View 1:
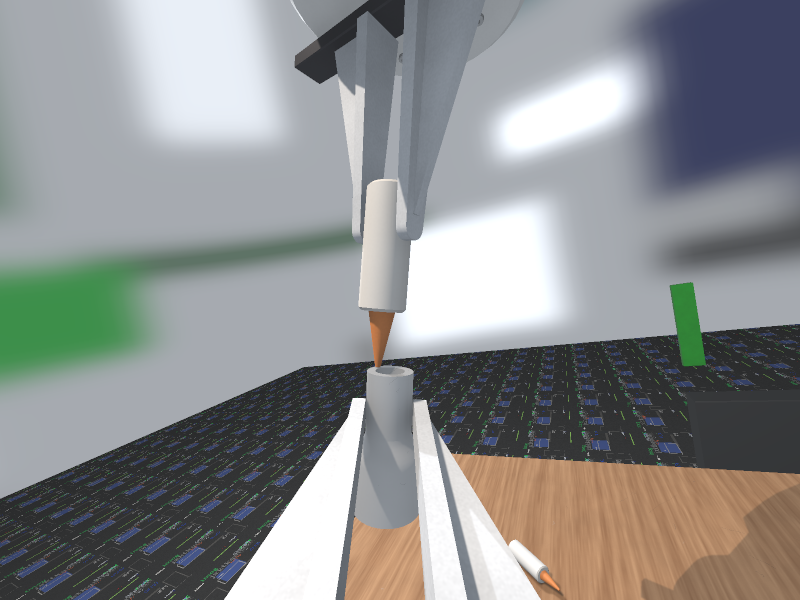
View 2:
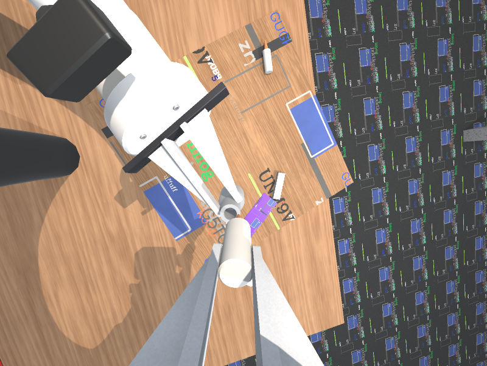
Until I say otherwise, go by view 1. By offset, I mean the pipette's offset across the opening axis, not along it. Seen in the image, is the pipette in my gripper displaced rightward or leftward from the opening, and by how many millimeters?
Leftward, 4 mm

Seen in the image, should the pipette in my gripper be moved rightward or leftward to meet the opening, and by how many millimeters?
Rightward, 4 mm

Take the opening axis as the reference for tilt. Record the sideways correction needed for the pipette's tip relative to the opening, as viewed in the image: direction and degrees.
Right, 3°

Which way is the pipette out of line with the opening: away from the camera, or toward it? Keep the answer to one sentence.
It is out of line away from the camera.

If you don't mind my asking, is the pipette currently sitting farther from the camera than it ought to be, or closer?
farther
